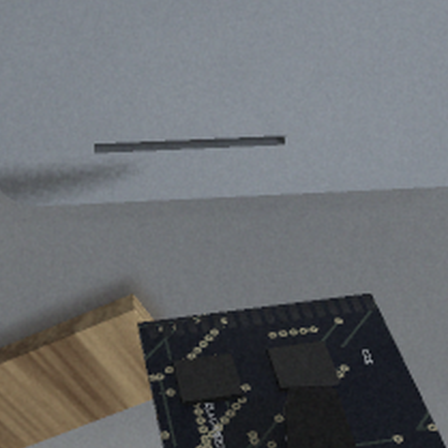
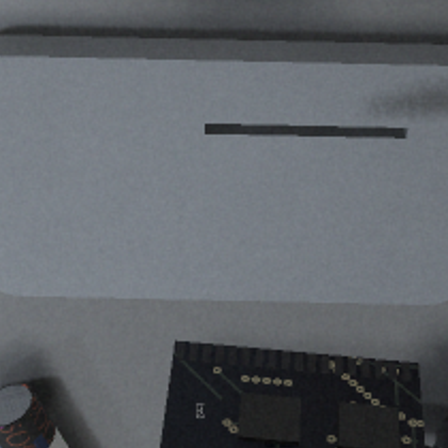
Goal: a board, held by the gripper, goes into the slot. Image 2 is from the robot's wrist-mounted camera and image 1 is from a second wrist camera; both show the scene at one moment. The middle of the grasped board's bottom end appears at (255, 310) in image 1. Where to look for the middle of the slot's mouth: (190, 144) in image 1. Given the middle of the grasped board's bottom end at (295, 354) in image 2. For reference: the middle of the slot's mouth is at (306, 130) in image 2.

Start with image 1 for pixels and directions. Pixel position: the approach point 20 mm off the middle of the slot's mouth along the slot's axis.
(200, 211)

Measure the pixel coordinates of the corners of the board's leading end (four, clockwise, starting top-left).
(137, 321), (370, 292), (369, 299), (137, 329)

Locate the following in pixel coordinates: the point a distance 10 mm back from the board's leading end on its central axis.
(271, 356)

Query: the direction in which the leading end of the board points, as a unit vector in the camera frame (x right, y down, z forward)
[-0.19, -0.64, 0.74]

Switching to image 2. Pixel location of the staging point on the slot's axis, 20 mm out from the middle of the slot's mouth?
(316, 195)

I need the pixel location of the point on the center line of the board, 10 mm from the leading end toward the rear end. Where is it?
(293, 405)

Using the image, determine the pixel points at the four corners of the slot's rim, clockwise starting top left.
(205, 123), (408, 127), (406, 138), (204, 133)

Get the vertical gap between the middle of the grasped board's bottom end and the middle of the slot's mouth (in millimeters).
51.6

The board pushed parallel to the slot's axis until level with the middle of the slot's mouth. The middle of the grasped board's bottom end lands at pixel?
(274, 160)

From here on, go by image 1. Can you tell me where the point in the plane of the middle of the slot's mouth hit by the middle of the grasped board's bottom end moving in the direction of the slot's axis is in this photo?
(218, 115)

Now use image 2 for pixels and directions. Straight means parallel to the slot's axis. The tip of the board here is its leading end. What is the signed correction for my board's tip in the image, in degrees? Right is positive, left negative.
-6°

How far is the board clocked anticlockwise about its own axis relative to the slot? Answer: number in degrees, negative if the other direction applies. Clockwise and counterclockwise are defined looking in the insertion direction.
0

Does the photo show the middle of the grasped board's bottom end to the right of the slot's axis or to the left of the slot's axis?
Left

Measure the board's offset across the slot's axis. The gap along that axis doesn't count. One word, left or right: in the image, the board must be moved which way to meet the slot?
right

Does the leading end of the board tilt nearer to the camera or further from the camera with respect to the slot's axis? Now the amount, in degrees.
2° nearer

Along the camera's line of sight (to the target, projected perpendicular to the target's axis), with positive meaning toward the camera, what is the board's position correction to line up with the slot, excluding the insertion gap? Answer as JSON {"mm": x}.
{"mm": 5.5}

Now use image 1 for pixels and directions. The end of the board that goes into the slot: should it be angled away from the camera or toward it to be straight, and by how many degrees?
Toward the camera, 3°

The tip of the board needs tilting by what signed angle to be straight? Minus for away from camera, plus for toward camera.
+3°
